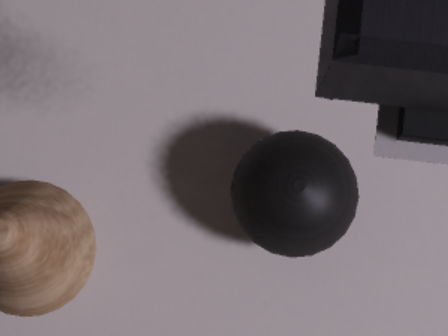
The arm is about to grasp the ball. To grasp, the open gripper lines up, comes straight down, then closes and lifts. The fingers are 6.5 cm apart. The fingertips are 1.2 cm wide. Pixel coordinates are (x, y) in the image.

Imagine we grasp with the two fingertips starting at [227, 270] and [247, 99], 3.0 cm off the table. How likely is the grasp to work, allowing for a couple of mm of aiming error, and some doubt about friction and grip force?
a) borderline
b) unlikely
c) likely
b
